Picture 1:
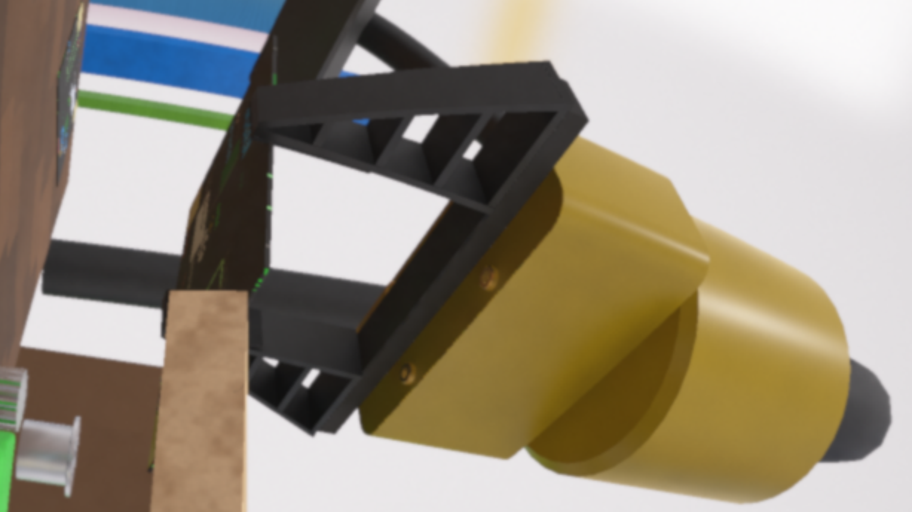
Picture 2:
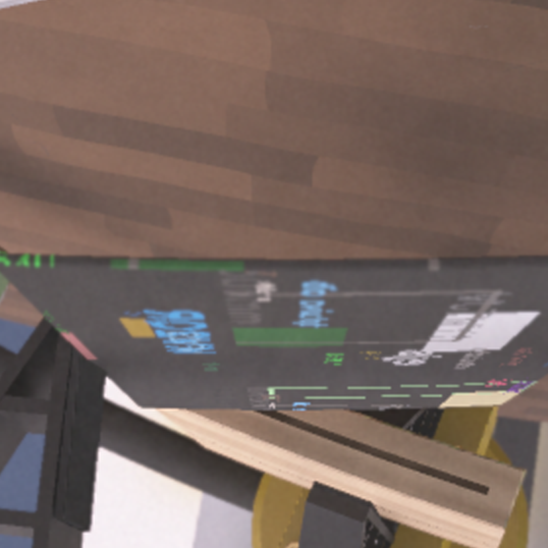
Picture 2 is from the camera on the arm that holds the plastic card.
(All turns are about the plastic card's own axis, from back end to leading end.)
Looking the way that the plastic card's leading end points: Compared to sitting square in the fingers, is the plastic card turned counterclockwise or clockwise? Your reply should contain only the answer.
counterclockwise
